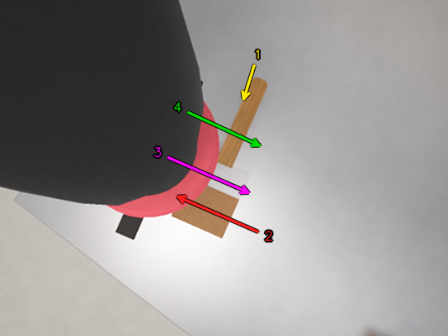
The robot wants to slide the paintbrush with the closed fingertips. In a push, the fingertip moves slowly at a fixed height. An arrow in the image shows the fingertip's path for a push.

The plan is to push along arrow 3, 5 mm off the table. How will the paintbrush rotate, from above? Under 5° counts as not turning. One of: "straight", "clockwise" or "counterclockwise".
counterclockwise
